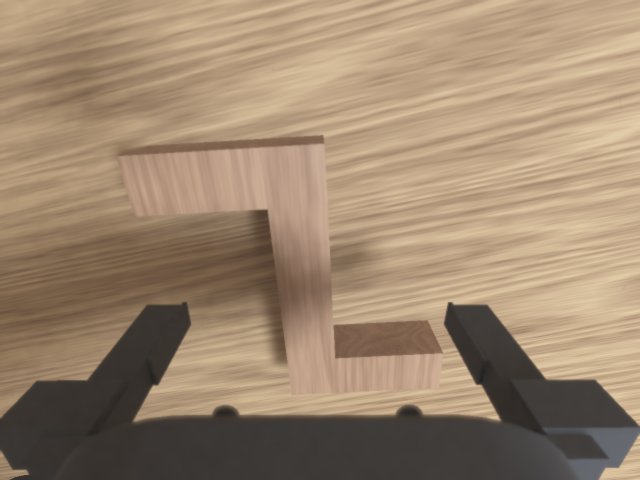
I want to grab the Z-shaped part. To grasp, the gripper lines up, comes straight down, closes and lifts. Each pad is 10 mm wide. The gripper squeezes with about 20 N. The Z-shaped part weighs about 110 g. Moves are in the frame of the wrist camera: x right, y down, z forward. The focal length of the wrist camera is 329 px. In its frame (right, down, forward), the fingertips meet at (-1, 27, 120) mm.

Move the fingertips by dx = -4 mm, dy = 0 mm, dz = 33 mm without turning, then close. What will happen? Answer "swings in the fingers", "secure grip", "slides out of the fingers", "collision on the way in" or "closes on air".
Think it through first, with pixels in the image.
Open fingertips: (208, 297) and (409, 297)
Their height above the table: 34 mm
Way in: clear.
Between the pads: nothing. They close 6 mm short of it.
Answer: closes on air

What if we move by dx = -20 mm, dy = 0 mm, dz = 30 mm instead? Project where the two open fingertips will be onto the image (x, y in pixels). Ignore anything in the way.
(172, 298) and (377, 298)

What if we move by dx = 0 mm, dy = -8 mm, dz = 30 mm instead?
(215, 280) and (420, 280)

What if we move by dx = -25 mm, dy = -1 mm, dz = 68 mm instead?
(192, 285) and (356, 285)

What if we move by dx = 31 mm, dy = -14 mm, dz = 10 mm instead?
(279, 272) and (514, 272)

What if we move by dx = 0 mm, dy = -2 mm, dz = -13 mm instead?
(173, 314) and (460, 314)

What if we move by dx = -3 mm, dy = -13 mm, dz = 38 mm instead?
(214, 267) and (409, 267)

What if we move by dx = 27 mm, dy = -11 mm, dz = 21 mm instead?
(272, 276) and (489, 277)
